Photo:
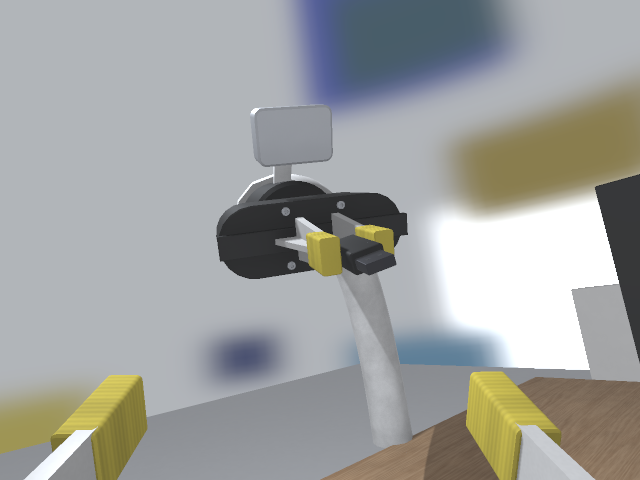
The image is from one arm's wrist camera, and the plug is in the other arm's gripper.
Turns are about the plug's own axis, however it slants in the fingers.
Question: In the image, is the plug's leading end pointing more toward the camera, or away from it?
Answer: toward

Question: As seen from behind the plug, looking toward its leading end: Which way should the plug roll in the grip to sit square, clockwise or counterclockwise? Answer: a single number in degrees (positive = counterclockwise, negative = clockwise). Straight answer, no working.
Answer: 12
